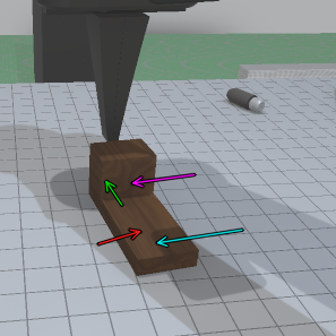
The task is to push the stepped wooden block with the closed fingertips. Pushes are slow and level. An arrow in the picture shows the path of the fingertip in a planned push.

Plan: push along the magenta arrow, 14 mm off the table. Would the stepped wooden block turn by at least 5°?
Yes
